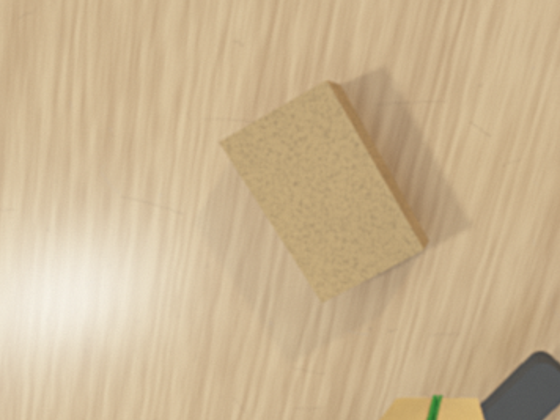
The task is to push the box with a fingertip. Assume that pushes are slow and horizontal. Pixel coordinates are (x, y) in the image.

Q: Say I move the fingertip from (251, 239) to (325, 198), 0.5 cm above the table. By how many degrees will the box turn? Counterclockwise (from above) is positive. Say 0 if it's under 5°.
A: 0

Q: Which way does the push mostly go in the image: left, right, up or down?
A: right
